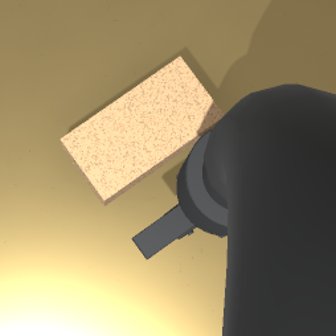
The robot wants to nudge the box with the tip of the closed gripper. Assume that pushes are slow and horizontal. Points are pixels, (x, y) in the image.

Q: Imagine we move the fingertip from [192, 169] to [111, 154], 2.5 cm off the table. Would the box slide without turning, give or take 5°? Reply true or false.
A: false
